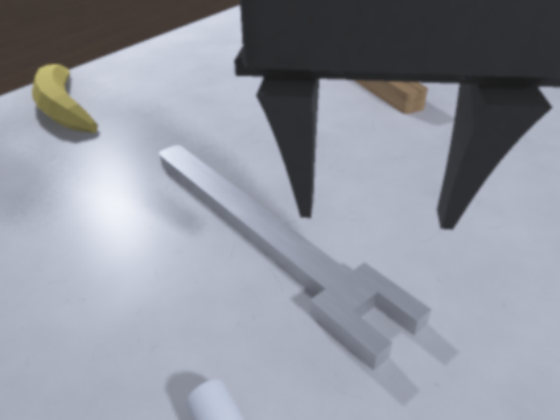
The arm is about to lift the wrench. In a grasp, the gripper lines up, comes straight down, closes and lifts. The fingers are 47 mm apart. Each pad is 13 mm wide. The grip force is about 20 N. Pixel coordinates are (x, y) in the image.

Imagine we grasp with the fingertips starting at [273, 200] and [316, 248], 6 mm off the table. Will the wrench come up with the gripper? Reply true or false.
false
